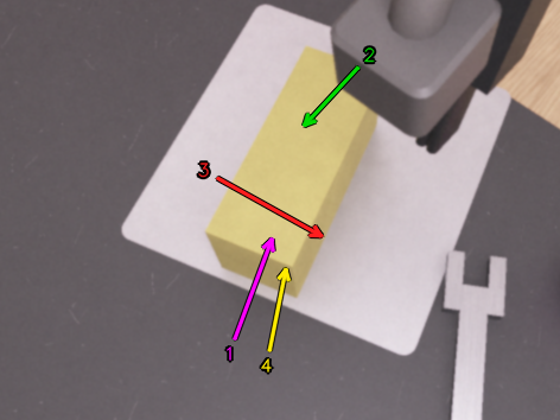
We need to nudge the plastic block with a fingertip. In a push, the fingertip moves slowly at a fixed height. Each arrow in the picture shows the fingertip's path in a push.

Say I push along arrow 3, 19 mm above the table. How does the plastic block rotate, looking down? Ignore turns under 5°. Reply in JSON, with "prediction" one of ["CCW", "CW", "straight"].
{"prediction": "CCW"}
